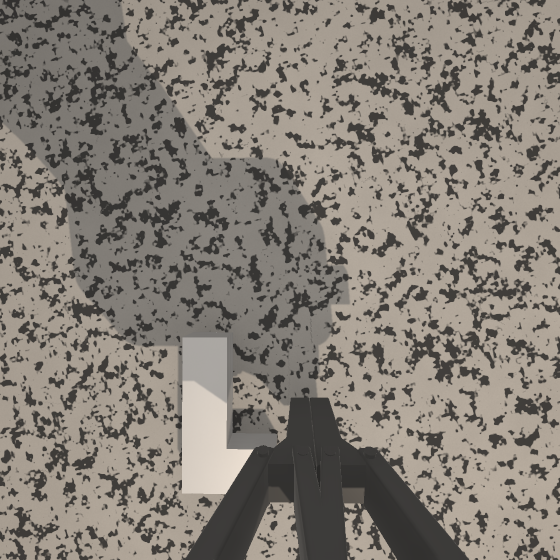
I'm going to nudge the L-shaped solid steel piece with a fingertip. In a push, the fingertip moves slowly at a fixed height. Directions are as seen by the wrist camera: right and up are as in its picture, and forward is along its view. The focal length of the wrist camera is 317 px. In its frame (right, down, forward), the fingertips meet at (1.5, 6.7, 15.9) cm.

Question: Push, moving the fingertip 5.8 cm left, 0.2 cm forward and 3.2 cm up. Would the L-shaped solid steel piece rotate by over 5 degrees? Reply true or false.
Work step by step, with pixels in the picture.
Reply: The push goes from (309, 413) to (194, 348).
In the picture, it goes mostly left.
The center of mass is at (219, 421).
The push's line passes above the center of mass.
Pushing left, above the center of mass, turns it counterclockwise.
Answer: true
